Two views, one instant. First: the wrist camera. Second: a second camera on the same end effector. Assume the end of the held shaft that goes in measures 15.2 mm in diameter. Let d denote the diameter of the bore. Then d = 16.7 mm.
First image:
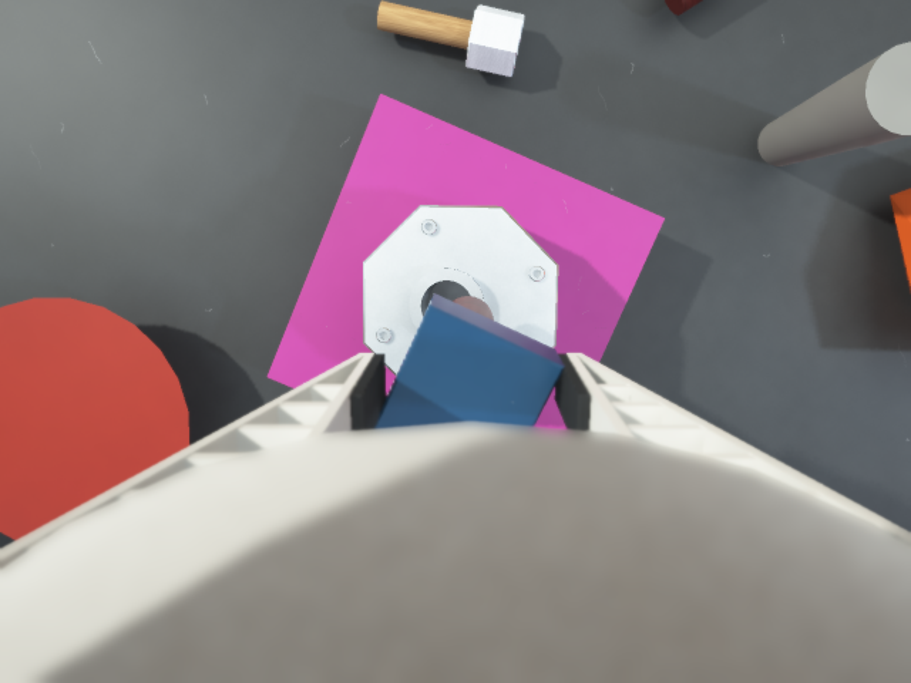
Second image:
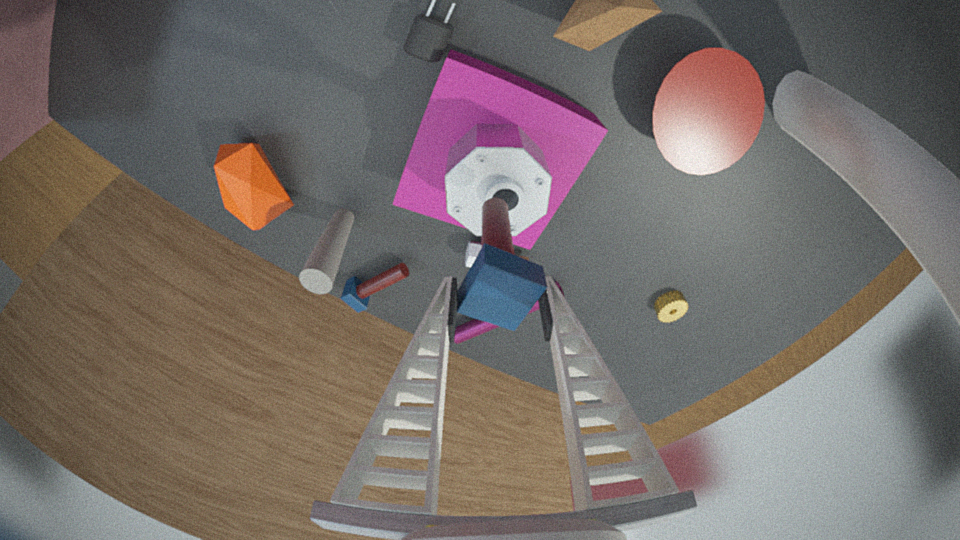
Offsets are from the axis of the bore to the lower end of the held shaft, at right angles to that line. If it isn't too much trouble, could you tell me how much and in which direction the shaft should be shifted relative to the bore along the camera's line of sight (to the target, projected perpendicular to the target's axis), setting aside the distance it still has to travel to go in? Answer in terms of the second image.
4.3 mm away from the camera

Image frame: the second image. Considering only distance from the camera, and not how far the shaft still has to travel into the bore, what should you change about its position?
Move it farther from the camera

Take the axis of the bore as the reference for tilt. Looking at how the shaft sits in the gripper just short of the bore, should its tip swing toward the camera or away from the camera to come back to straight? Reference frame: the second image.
Its tip should swing 7° toward the camera.

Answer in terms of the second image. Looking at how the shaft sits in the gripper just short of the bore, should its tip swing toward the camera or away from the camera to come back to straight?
Its tip should swing 7° toward the camera.

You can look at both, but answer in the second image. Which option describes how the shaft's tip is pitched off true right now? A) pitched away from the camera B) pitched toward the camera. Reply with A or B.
A

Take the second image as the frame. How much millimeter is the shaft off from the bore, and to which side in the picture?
6.6 mm to the left
